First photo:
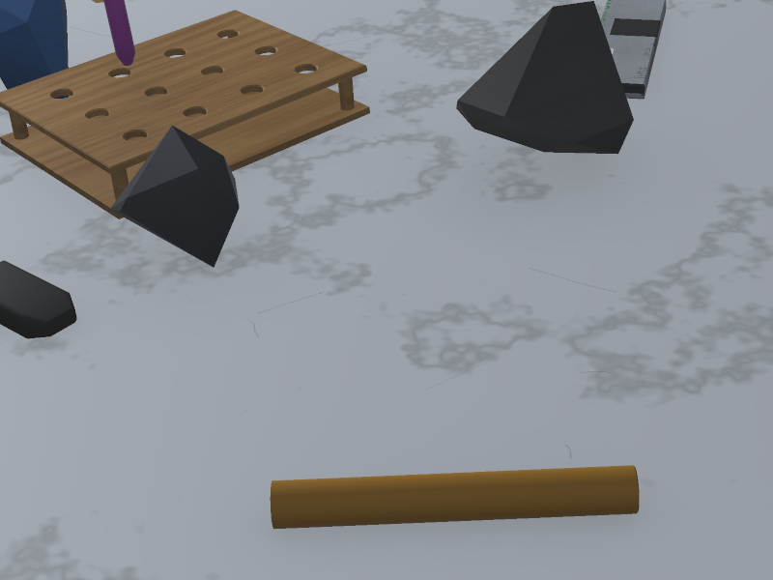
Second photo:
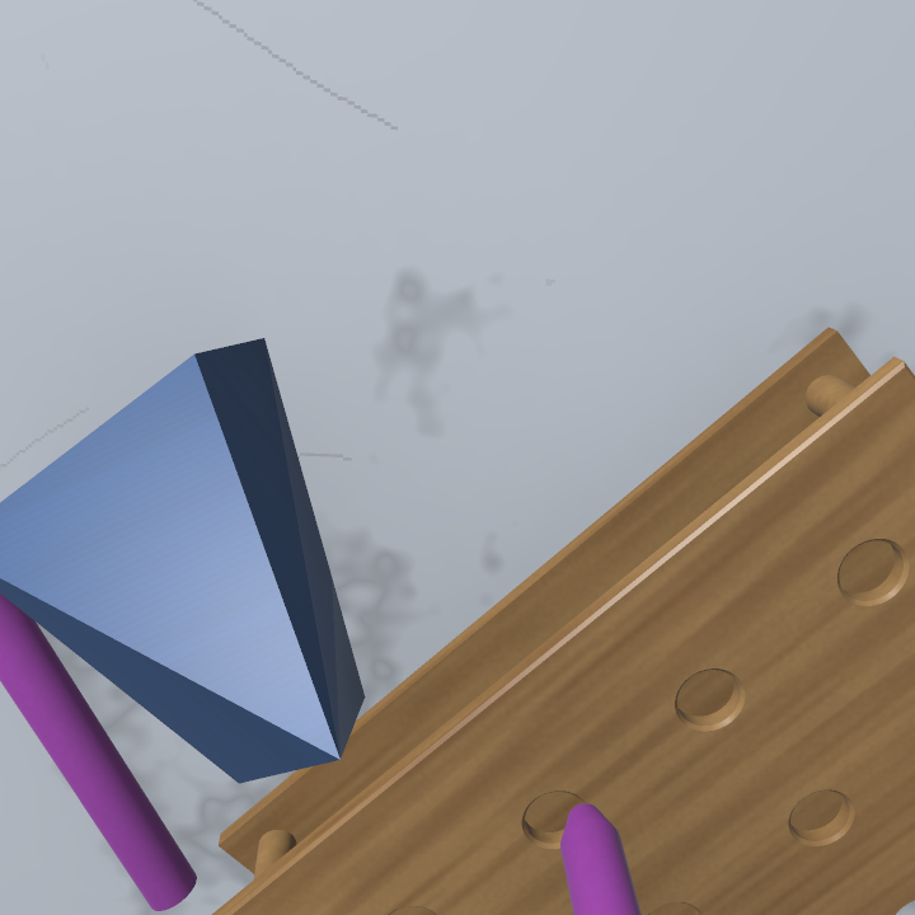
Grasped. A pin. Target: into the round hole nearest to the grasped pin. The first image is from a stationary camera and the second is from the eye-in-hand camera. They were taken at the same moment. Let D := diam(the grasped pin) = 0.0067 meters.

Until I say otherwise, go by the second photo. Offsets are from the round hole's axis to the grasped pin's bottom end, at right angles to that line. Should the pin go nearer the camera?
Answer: No
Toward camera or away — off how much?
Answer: 1.6 mm toward the camera.
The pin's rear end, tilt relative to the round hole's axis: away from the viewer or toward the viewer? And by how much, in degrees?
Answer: Away, 8 degrees
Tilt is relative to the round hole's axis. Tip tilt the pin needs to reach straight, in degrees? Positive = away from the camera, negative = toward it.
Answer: +8°
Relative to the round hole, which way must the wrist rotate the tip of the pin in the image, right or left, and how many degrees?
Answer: Left, 3 degrees
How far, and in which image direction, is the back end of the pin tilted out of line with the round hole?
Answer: 3° to the left
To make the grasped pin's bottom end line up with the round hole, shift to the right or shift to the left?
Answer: Left
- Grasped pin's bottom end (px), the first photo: (127, 63)
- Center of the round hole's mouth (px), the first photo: (120, 72)
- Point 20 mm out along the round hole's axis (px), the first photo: (111, 17)
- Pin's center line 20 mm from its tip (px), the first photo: (116, 11)
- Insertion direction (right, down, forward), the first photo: [0.06, 0.84, 0.54]
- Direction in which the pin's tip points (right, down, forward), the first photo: [0.07, 0.76, 0.65]
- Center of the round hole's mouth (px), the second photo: (556, 820)
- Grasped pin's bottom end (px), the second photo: (583, 814)
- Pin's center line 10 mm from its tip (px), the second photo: (601, 888)
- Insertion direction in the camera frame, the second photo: [-0.09, -0.32, 0.94]
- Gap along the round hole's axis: 2.3 mm
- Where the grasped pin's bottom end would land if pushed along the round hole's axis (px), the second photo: (579, 801)
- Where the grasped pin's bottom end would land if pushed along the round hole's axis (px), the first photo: (129, 69)
